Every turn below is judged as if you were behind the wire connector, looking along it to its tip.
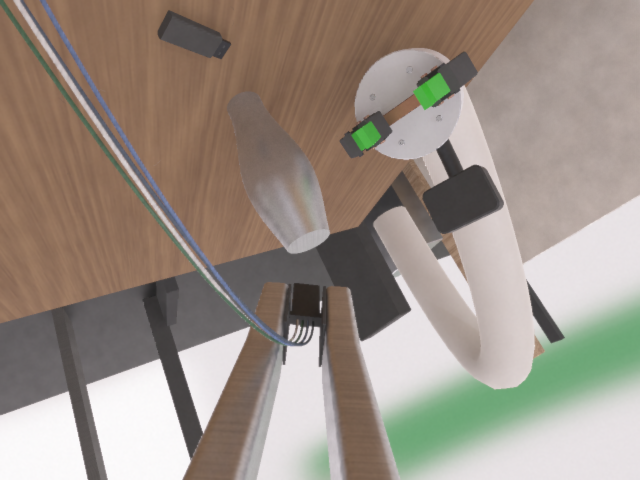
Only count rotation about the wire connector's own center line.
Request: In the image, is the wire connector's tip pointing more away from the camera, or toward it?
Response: Away
